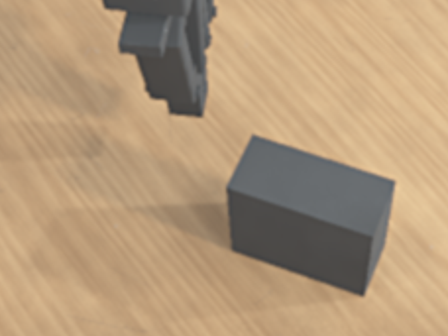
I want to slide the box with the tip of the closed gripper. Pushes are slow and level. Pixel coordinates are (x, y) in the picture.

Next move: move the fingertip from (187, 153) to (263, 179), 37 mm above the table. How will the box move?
It slides along with almost no turn.
